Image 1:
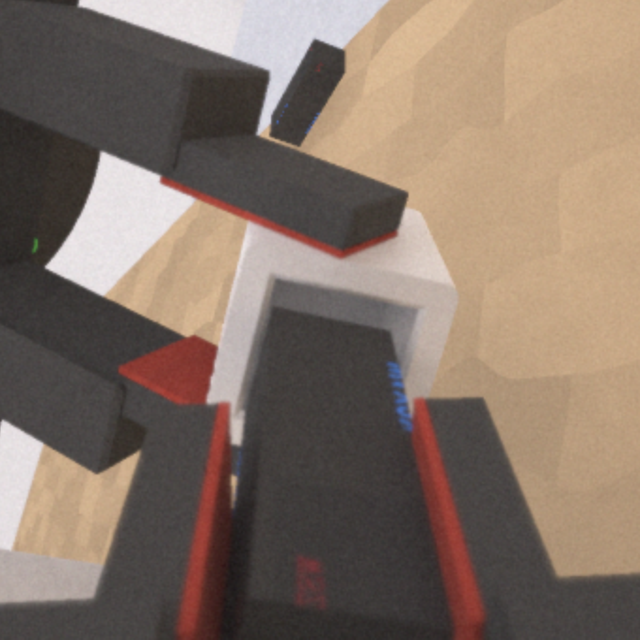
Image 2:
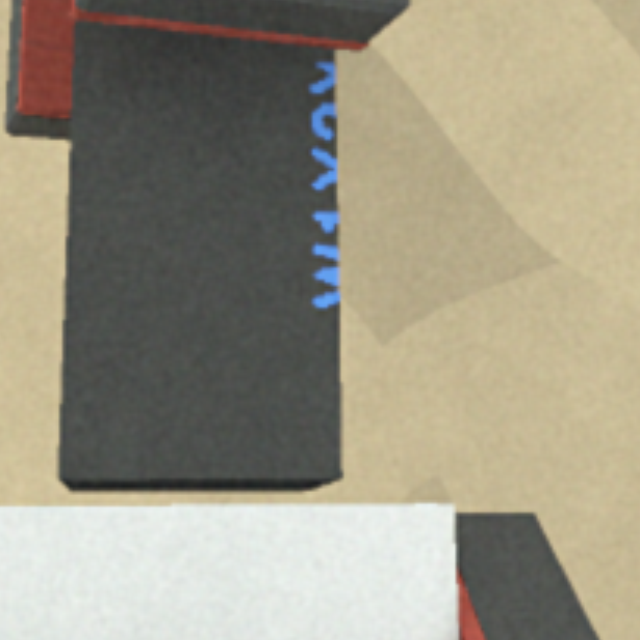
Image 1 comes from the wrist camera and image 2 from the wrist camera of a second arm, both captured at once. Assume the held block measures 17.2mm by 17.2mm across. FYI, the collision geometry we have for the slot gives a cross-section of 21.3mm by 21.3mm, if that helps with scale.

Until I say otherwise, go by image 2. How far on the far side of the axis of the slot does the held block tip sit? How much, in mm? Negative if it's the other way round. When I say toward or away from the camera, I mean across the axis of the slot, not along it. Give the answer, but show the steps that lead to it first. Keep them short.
Image 2: tip at (196,486), slot at (179,513)
Image 1: tip at (317,372), slot at (329,363)
Let g be the gap along the axis, d the offset away from image 2's camera, and s the offset to the right in image 2
s ≈ 1.1 mm
In image 2 it looks 1.7 mm out along the axis: 1.0 g - 0.03 d = 1.7
In image 1 it looks -1.9 mm across the axis (right is positive): 0.94 d - 0.34 s = -1.9
Solving: g = 1.7 mm, d = -1.6 mm
Final answer: -1.6

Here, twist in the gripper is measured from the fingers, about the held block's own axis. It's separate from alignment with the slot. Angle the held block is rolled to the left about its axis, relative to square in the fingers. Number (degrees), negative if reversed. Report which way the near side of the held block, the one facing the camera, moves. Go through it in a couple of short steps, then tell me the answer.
Across its tip, its midline runs from (64,487) to (325,486)
Square in the fingers, that would run from (66,485) to (318,487)
So it's rolled about 14° to the left
Final answer: +14

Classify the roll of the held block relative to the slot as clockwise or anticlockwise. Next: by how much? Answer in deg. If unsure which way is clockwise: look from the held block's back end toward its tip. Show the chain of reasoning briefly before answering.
Across its tip, its midline runs from (64,487) to (325,486)
Matched to the slot, that would run from (64,487) to (325,486)
So it's rolled about 0°
Final answer: 0°

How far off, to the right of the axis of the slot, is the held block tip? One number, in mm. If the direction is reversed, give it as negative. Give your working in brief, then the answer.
Tip at (196,486), slot at (179,513)
Gap along the axis ≈ 1.7 mm
Pushed straight in, it lands at (195,512)
Its miss has a component of 16.3 px to the right
Scale that way ≈ 15.11 px/mm
Offset = 16.3 / 15.11 = 1.1 mm
Final answer: +1.1

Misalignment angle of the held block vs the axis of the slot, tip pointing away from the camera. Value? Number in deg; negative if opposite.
0
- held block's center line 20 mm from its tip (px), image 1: (320,449)
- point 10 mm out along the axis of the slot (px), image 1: (332,396)
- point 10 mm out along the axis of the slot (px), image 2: (181,363)
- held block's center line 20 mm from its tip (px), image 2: (199,194)
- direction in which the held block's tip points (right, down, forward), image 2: [0.01, 0.96, -0.28]
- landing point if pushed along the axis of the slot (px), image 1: (317,367)
